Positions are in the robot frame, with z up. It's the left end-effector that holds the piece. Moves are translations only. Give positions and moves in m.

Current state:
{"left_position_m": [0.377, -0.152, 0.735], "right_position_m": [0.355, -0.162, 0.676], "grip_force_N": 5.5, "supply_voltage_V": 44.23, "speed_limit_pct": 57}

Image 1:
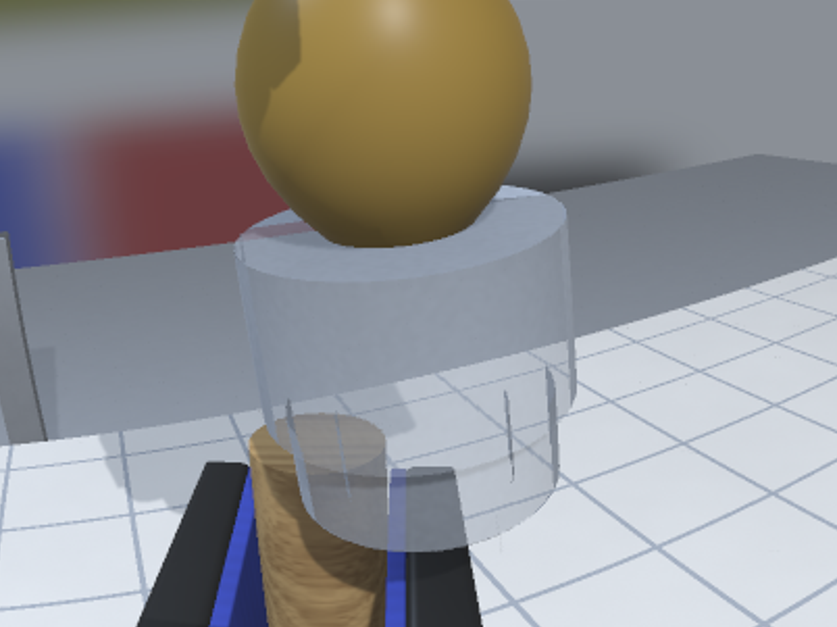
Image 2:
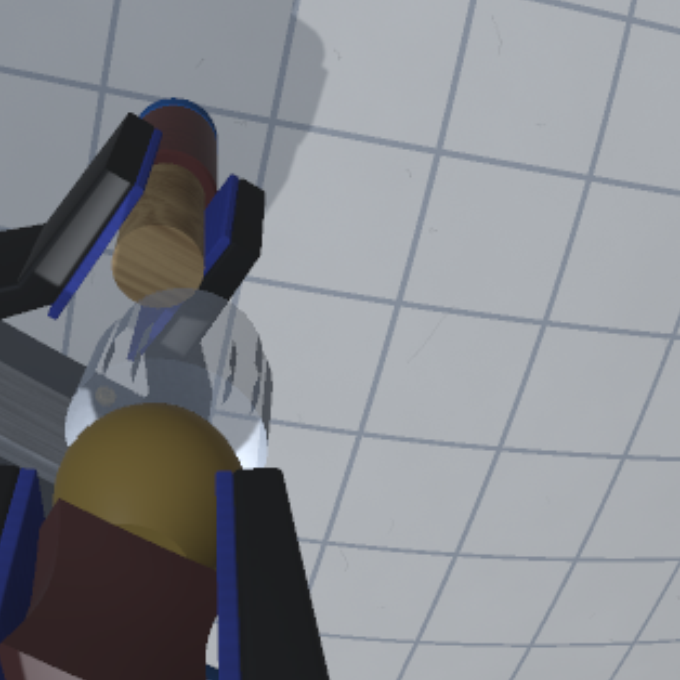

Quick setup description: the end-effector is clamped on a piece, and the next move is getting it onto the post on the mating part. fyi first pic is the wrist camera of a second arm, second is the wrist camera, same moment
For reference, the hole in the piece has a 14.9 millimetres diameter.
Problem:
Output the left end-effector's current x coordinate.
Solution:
0.377

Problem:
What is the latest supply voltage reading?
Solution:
44.23 V
